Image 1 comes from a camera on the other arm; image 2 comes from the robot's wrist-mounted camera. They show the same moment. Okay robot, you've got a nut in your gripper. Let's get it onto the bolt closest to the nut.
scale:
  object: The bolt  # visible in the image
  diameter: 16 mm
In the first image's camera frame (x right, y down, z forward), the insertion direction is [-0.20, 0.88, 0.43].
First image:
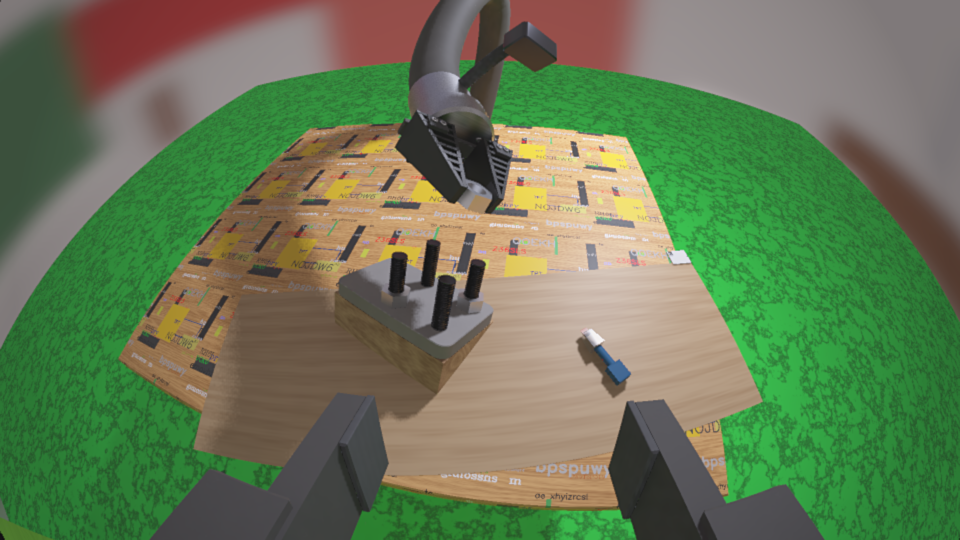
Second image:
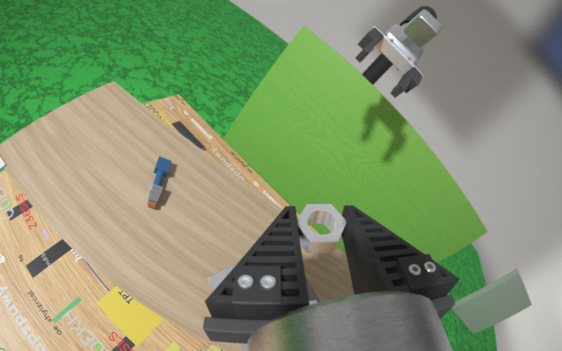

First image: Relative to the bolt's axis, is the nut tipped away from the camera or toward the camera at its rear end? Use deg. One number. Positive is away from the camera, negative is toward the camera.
-5

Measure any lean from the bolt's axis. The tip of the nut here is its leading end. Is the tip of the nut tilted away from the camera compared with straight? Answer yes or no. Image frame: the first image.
yes

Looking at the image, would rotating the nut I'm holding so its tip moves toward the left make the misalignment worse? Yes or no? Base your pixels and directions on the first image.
Yes

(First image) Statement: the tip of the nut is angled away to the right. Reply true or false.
false

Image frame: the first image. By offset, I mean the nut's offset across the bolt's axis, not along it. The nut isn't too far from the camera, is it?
Yes, it is.

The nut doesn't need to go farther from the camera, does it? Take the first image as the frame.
No, it doesn't.
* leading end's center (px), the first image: (468, 203)
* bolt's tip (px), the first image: (447, 278)
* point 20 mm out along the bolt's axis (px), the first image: (451, 257)
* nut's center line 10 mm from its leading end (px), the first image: (474, 192)
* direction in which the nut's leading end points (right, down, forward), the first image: [-0.48, 0.74, 0.46]
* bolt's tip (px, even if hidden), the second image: (293, 258)
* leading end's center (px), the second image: (318, 234)
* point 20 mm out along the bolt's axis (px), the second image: (301, 253)
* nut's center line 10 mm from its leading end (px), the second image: (320, 225)
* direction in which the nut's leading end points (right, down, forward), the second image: [-0.03, 0.70, 0.72]
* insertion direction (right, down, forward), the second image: [-0.25, 0.51, 0.82]
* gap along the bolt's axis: 67.0 mm
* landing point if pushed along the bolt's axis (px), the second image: (287, 257)
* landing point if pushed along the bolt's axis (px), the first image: (453, 278)

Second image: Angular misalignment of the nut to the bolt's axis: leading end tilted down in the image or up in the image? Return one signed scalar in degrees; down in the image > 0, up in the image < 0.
13

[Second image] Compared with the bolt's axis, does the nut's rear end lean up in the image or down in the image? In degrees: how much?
13° up
